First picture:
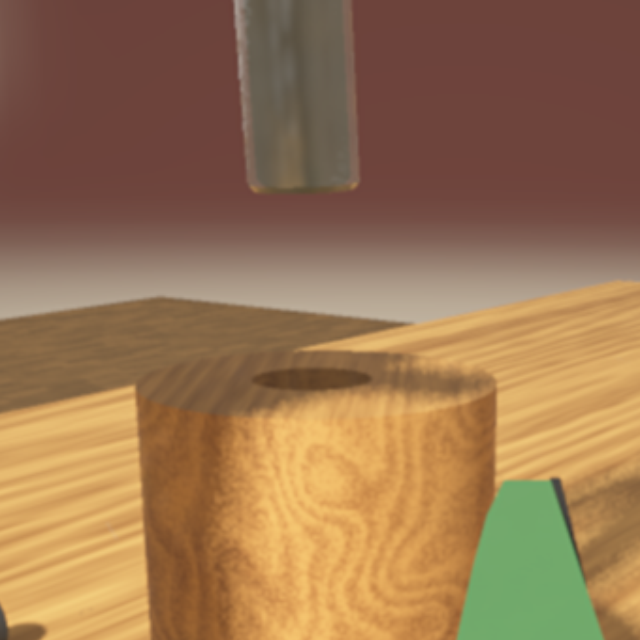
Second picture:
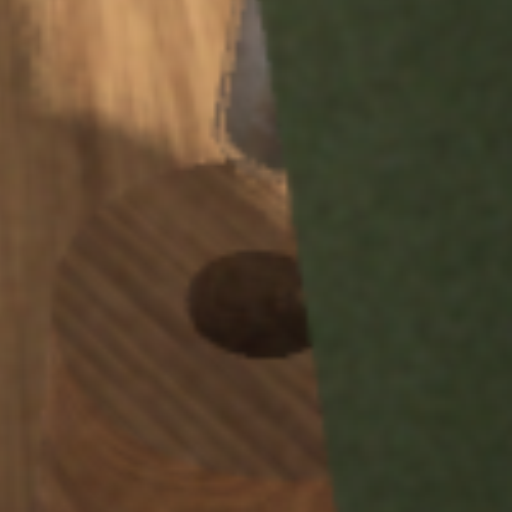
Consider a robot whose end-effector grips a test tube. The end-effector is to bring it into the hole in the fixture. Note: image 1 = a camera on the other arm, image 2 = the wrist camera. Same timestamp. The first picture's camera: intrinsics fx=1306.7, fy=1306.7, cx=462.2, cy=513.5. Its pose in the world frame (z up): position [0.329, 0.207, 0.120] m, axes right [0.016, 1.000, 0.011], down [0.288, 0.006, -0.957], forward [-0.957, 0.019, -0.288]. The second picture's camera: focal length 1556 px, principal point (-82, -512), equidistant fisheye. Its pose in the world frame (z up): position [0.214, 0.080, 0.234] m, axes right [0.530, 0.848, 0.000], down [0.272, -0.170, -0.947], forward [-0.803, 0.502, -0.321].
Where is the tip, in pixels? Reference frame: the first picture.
(304, 189)
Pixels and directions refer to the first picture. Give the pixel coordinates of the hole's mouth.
(311, 378)
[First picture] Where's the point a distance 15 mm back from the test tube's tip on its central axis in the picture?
(298, 85)
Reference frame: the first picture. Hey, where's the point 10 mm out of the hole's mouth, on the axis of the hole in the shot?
(310, 315)
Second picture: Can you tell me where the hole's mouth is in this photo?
(260, 303)
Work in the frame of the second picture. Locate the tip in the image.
(283, 137)
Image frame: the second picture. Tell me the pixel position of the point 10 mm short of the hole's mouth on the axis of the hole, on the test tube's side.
(271, 250)
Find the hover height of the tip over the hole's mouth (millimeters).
29.2
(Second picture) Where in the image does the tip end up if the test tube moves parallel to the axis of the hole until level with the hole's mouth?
(252, 301)
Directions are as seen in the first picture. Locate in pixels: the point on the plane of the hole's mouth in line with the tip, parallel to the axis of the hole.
(308, 377)
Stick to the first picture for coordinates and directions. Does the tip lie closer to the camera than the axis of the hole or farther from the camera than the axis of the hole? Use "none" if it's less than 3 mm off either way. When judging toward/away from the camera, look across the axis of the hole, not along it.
none
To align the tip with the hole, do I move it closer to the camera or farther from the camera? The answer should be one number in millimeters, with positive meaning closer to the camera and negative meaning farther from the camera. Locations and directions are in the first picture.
+1.0
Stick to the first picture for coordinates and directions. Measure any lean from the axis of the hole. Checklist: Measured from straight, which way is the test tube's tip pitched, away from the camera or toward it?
The tip is pitched 2° away from the camera.
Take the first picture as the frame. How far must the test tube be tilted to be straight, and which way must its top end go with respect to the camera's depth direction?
2 degrees, top end away from the camera
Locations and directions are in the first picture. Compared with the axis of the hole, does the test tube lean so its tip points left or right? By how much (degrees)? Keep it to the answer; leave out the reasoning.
2° right
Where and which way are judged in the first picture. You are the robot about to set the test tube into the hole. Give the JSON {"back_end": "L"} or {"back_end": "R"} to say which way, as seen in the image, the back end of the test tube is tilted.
{"back_end": "L"}
